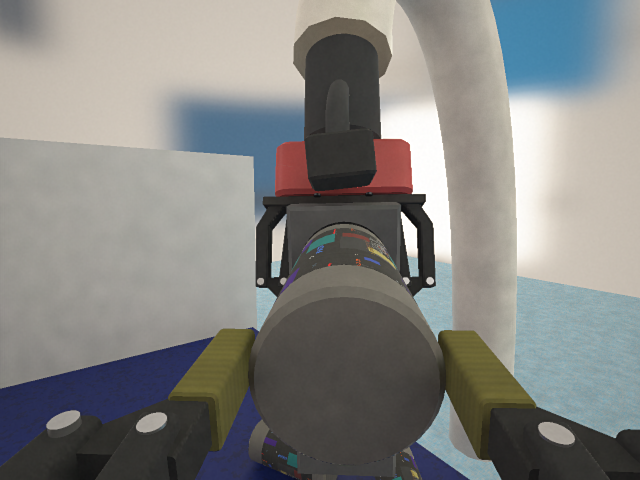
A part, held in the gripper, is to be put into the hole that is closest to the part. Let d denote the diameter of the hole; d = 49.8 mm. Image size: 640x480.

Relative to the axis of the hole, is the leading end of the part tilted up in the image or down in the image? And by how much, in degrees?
0°
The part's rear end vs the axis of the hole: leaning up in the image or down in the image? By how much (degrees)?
0°
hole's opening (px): (344, 265)
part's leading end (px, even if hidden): (344, 268)
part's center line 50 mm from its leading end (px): (344, 302)
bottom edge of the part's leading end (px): (343, 307)
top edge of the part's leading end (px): (344, 227)
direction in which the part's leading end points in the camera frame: [0.07, -0.19, 0.98]
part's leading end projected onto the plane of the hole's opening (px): (344, 264)
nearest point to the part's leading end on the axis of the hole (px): (344, 269)
